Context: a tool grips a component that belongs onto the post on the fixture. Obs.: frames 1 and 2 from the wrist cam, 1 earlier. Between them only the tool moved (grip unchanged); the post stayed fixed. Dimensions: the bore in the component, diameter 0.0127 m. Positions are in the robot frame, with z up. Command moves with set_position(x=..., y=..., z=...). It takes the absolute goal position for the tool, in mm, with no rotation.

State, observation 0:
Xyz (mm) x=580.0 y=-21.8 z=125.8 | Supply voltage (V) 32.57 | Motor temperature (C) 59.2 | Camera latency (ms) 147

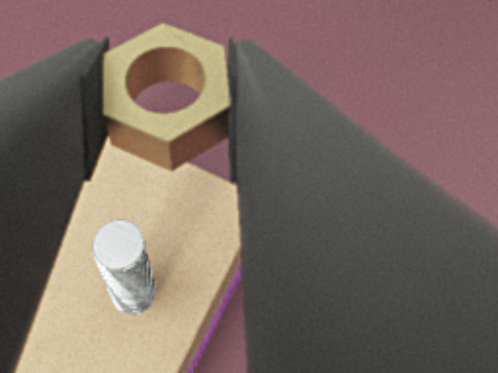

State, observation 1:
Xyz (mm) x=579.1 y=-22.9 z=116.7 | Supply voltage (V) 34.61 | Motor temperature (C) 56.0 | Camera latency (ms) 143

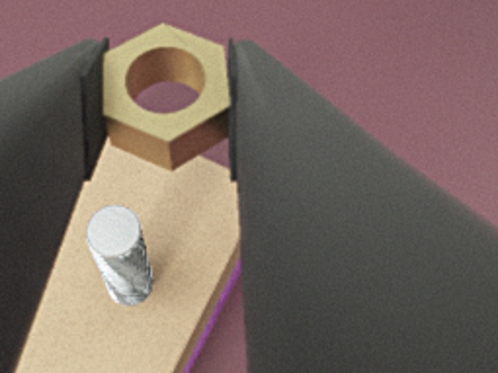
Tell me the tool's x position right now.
579.1
